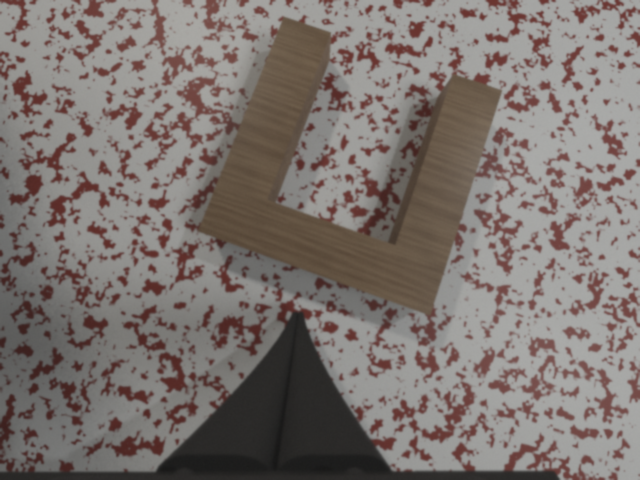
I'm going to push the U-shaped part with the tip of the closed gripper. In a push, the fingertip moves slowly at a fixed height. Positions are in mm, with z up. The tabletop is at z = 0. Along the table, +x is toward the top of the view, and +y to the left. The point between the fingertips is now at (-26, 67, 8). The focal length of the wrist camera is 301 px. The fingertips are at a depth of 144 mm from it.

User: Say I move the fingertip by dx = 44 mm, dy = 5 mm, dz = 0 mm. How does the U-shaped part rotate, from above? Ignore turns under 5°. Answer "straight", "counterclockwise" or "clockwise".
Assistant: clockwise

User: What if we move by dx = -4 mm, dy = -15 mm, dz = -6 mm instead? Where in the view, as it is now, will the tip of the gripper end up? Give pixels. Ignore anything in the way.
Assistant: (329, 325)

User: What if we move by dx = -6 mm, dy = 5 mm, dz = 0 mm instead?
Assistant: (288, 331)
